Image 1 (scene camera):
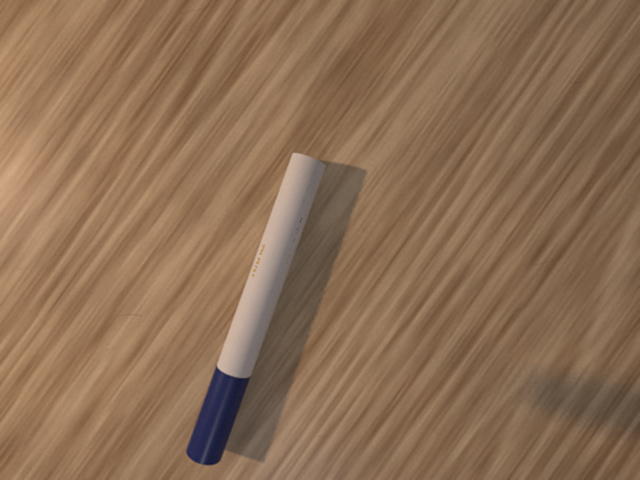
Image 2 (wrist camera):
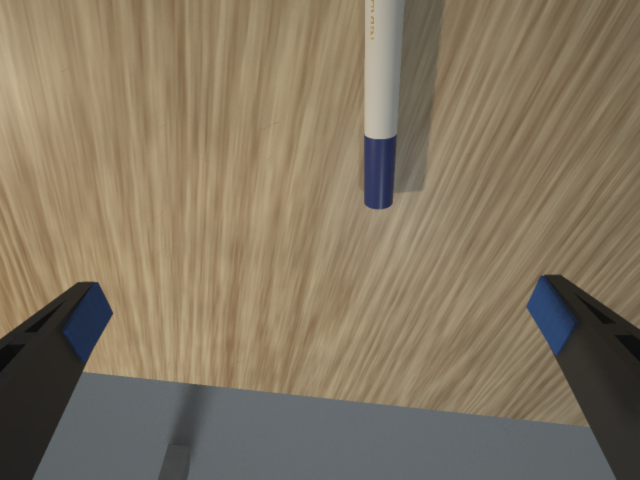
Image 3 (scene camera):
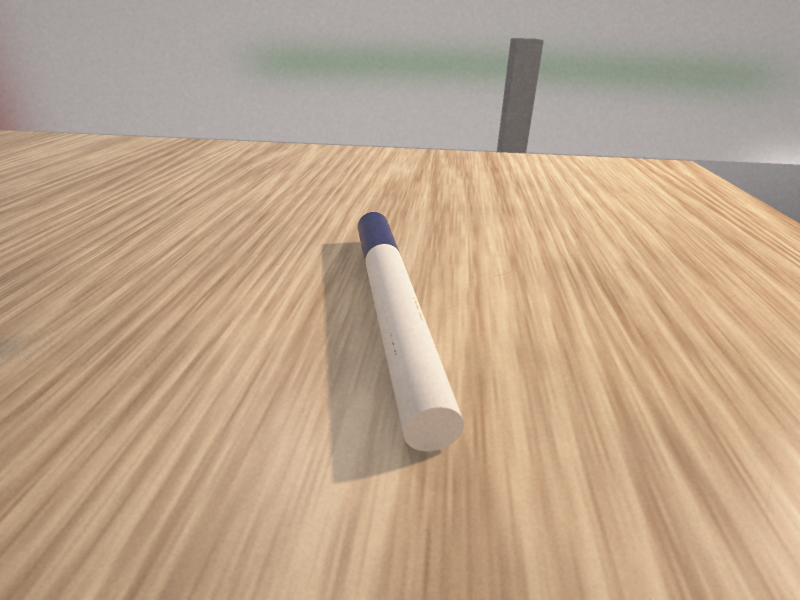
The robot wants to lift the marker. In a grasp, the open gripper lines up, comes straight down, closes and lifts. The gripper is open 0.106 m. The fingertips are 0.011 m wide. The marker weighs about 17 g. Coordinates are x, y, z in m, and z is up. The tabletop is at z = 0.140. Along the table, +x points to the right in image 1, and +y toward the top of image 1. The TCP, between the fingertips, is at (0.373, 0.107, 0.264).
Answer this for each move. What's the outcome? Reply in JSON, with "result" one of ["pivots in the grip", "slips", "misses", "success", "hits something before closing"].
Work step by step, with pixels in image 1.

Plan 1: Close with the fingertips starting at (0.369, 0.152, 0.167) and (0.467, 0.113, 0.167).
Open fingertips: (145, 234) and (390, 330)
Their height above the table: 0.027 m
Way in: clear.
Between the pads: nothing. They close 0.011 m short of it.
Answer: {"result": "misses"}
